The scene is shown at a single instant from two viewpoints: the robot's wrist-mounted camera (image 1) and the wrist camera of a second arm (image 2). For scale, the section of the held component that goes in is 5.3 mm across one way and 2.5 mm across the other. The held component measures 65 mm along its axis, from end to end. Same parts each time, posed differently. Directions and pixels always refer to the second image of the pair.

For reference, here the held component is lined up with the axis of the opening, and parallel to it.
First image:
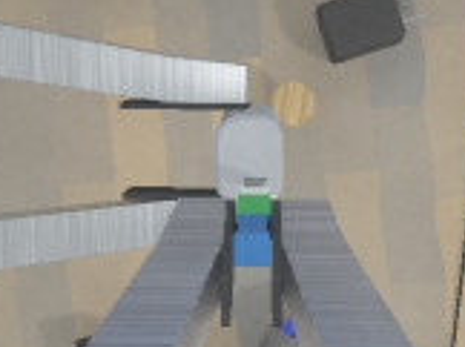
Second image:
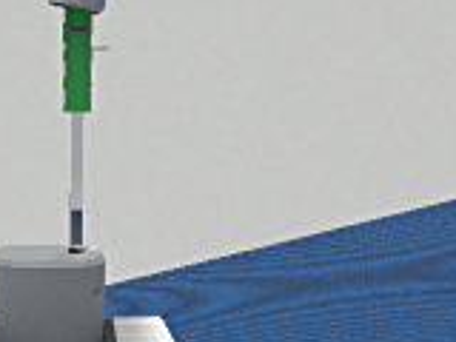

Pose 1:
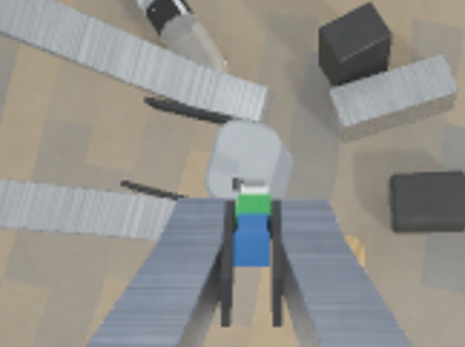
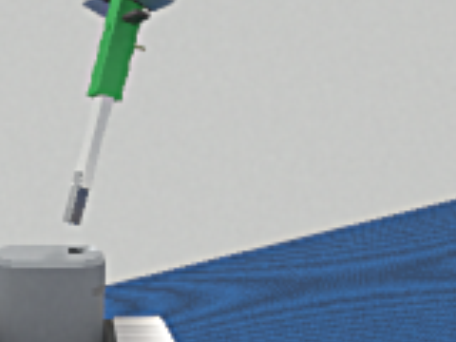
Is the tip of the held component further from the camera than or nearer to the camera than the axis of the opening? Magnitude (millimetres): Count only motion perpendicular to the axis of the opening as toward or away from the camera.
4.0 mm further
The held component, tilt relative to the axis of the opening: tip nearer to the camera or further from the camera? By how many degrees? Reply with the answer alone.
11.8° nearer
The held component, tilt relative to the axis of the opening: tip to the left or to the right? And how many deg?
14.0° left
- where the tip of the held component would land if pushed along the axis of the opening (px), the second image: [71, 246]

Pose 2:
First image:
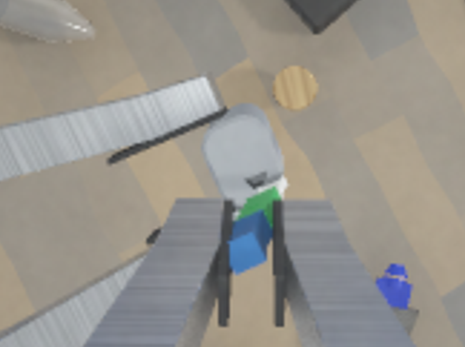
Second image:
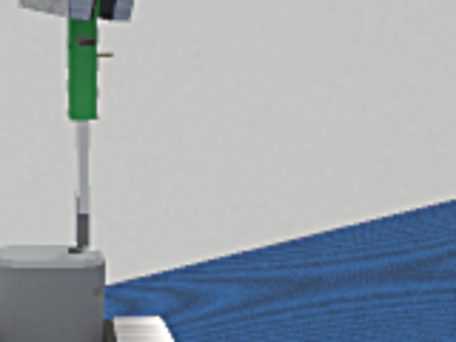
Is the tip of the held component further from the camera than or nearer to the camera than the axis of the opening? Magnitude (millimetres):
4.3 mm further
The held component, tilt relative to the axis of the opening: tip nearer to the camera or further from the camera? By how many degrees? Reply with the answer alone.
6.1° further
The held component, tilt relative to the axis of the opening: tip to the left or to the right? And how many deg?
0.7° right
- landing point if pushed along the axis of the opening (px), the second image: [82, 246]
